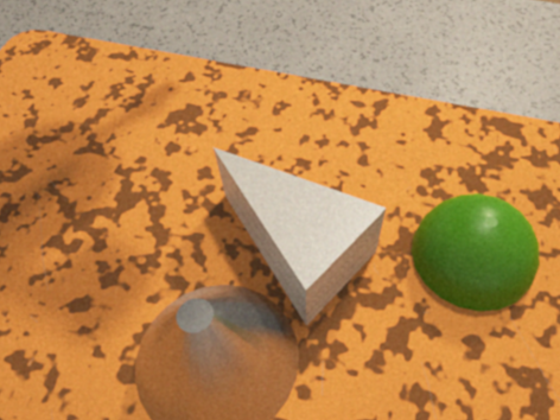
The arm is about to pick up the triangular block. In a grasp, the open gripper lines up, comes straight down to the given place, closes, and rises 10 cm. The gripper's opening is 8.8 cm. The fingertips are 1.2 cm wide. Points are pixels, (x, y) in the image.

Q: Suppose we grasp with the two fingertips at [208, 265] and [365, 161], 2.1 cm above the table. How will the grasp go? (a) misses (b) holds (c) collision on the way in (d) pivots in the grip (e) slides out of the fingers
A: b
